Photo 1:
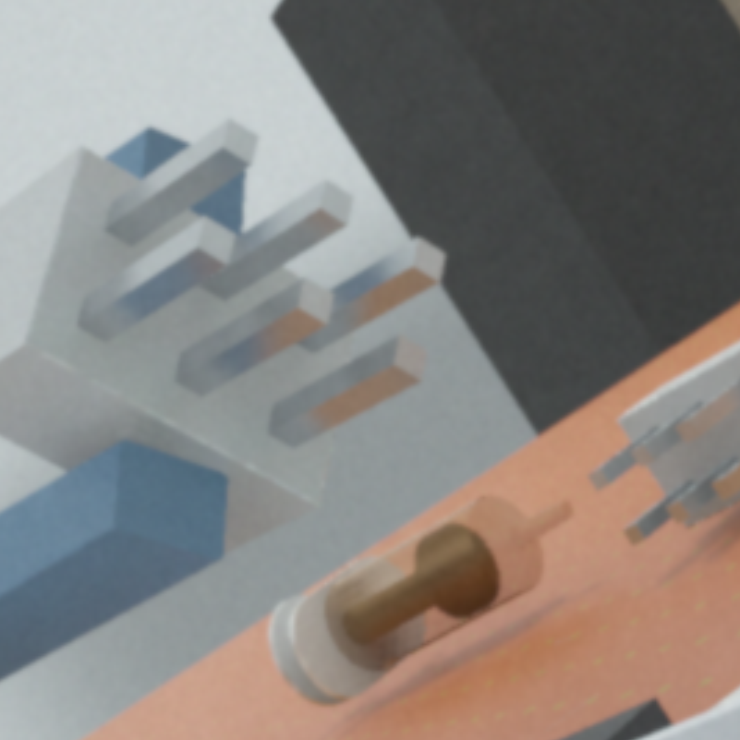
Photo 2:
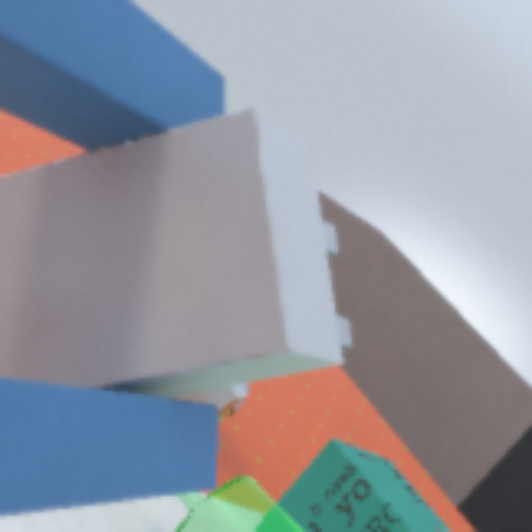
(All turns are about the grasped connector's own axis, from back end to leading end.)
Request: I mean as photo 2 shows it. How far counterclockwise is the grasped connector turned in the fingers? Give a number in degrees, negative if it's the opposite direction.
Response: 10
